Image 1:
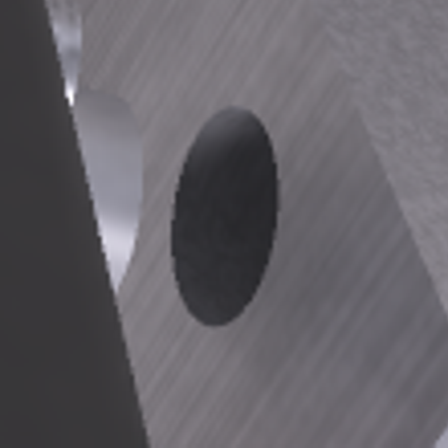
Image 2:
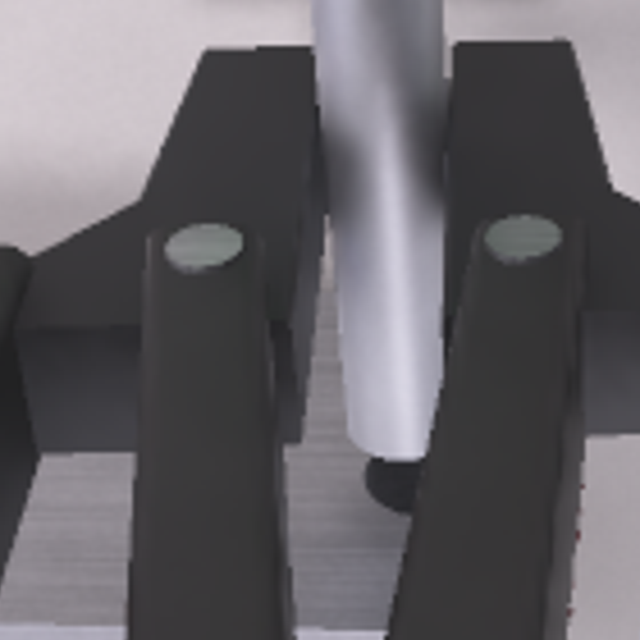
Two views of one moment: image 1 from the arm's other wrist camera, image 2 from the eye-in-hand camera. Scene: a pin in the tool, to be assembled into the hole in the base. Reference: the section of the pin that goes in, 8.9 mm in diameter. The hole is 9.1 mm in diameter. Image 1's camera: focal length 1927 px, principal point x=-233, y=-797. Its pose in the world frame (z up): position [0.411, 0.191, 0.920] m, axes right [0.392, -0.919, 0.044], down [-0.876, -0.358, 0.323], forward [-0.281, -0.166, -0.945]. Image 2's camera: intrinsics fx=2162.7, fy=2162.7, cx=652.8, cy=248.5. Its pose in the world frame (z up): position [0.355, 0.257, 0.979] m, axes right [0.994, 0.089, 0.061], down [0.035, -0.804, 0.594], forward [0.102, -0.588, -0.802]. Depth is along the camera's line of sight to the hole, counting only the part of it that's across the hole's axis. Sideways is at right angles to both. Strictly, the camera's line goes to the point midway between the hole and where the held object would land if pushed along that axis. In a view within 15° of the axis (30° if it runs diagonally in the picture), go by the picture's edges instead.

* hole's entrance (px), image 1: x=222, y=213
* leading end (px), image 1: x=101, y=202
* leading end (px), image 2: x=406, y=423
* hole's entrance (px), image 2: x=422, y=476
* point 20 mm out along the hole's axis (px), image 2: x=429, y=271
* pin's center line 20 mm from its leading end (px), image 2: x=390, y=202
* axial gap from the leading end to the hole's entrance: 5.4 mm
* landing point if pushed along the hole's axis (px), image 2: x=404, y=475
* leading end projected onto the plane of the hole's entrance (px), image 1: x=208, y=235
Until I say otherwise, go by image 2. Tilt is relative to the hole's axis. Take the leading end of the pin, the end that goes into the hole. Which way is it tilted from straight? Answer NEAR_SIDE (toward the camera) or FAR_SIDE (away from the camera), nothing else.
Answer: NEAR_SIDE
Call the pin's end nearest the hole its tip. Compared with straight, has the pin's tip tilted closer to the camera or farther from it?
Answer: Closer to the camera.
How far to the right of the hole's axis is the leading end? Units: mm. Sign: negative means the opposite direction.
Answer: -1.4
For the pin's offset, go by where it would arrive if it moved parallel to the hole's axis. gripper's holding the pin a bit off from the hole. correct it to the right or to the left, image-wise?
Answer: to the right
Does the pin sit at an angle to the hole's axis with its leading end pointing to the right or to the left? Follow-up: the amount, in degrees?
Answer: right, 4°
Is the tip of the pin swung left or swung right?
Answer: It's swung right.
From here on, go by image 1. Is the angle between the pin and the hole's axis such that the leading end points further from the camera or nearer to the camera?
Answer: nearer
